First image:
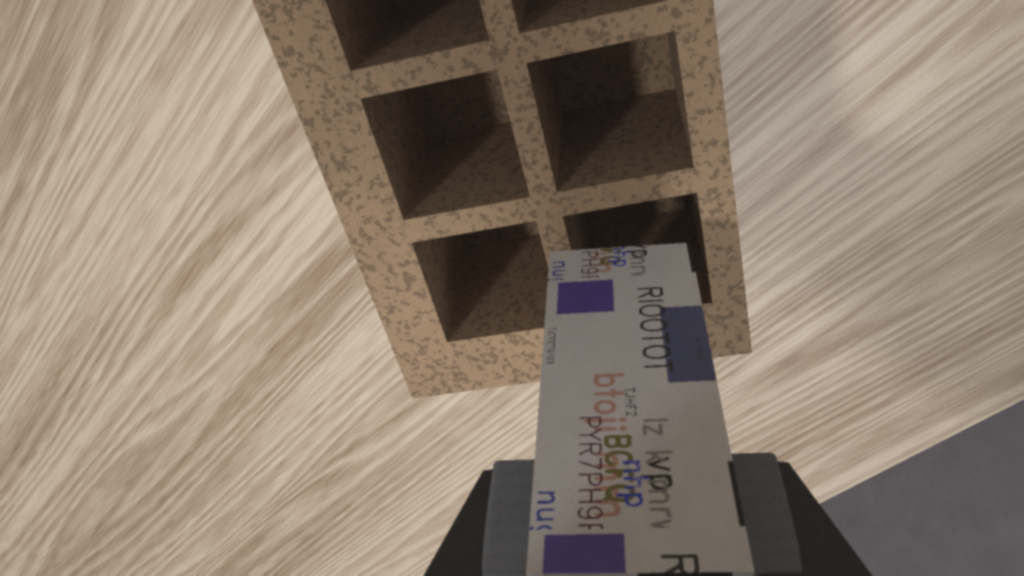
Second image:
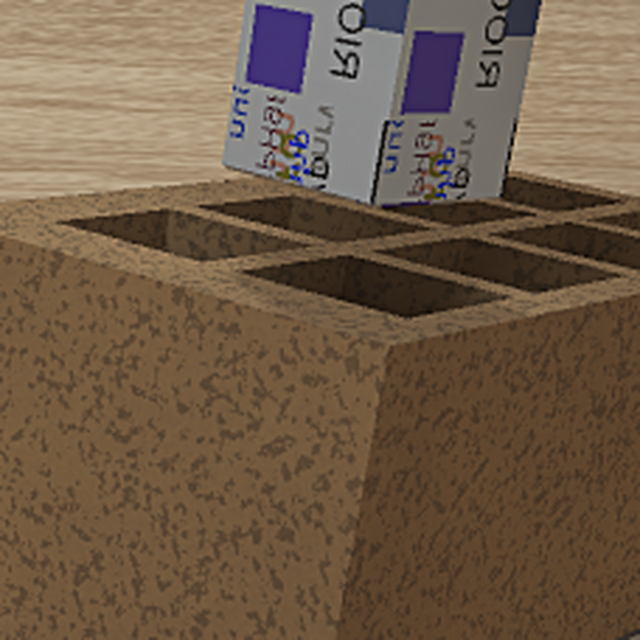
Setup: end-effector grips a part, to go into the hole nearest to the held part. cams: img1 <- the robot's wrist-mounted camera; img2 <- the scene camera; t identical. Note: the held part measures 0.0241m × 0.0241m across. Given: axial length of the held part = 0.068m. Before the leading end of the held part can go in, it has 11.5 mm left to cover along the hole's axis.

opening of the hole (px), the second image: (375, 284)
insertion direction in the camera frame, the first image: [0.08, -0.55, 0.83]
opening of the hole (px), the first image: (639, 260)
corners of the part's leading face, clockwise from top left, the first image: (553, 252), (686, 244), (687, 348), (564, 354)
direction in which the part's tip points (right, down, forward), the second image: [-0.10, 0.91, 0.40]
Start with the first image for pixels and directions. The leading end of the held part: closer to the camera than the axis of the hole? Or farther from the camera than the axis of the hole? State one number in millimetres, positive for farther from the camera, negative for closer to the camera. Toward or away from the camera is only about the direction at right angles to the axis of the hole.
+1
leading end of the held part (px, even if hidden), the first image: (622, 302)
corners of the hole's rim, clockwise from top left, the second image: (234, 271), (348, 254), (515, 297), (407, 318)
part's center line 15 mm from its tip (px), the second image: (383, 56)
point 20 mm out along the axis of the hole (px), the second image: (405, 118)
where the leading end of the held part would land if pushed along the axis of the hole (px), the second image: (345, 278)
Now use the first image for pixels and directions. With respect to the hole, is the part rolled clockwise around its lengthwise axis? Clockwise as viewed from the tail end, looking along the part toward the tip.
yes
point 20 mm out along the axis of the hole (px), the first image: (645, 322)
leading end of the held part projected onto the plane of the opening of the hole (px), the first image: (620, 268)
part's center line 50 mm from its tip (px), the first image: (635, 519)
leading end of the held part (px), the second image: (361, 184)
